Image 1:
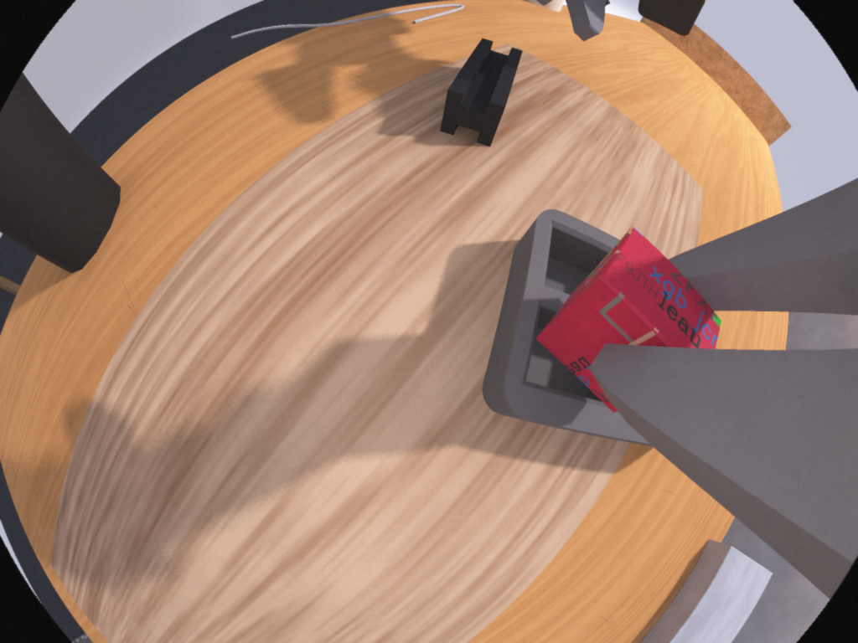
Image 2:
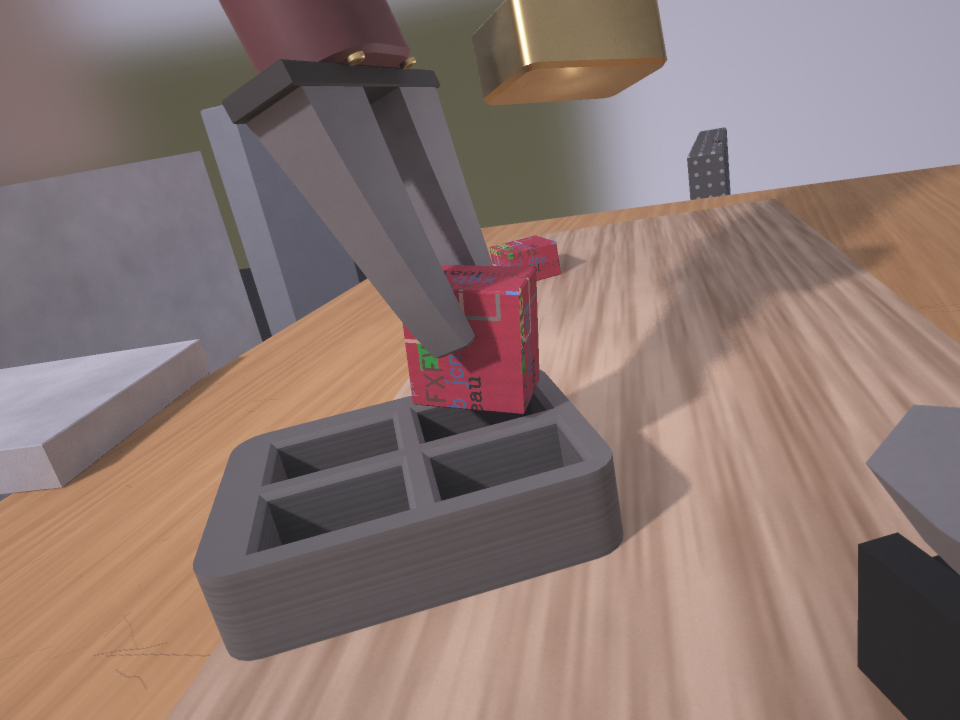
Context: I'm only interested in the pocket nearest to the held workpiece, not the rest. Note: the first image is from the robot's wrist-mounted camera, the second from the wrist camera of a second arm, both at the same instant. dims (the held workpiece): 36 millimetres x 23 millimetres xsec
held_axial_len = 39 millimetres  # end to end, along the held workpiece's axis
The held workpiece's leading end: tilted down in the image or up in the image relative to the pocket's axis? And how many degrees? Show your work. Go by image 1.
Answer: Leading end at x=592, y=351
30 mm back along its center line: x=649, y=316
If it were straight, that would be at x=657, y=332
The difference has a component of 17.5 px up in the image
At about 3.97 px/mm, that's 17.5 / 3.97 = 4.4 mm
Its back end leans asin(4.4 / 30) = 8° that way, so its leading end points down in the image
So: down, 8°
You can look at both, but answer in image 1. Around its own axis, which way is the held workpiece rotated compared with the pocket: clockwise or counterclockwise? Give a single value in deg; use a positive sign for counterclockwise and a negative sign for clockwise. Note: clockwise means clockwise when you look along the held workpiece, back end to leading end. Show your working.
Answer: Across its leading end, its midline runs from x=555, y=317 to x=626, y=385
Matched to the pocket, that would run from x=546, y=338 to x=632, y=363
So it's rolled about 29° clockwise
So: -29
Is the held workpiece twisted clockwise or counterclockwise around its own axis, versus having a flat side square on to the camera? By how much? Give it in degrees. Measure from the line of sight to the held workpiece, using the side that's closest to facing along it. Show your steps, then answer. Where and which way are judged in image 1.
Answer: Across its leading end, its midline runs from x=555, y=317 to x=626, y=385
Square to the camera, that would run from x=568, y=307 to x=615, y=397
So it's rolled about 22° counterclockwise
So: counterclockwise, 22°
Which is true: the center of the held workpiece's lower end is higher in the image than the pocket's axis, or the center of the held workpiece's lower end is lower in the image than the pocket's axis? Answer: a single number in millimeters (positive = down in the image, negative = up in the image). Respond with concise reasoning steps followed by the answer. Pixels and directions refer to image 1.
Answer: Leading end at x=592, y=351, pocket at x=584, y=357
Gap along the axis ≈ 5.5 mm
Pushed straight in, it lands at x=583, y=354
Its miss has a component of 3.3 px up in the image
Scale that way ≈ 2.86 px/mm
Offset = 3.3 / 2.86 = 1.2 mm
So: -1.2
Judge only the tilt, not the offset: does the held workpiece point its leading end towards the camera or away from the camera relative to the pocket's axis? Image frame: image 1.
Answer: away
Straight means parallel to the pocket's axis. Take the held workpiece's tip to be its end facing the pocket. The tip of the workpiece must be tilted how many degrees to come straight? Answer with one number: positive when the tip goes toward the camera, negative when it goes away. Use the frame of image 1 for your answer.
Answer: +2°
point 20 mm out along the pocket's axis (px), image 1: x=621, y=347
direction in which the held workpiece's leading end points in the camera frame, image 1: [-0.05, 0.37, 0.93]
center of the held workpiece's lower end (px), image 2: x=477, y=392
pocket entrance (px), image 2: x=478, y=407
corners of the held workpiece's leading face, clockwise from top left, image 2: x=438, y=373, x=537, y=381, x=522, y=414, x=415, y=404
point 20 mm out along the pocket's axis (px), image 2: x=466, y=351
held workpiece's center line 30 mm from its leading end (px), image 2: x=471, y=306
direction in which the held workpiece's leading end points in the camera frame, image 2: [0.07, 0.90, 0.43]
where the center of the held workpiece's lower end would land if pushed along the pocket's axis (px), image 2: x=481, y=408
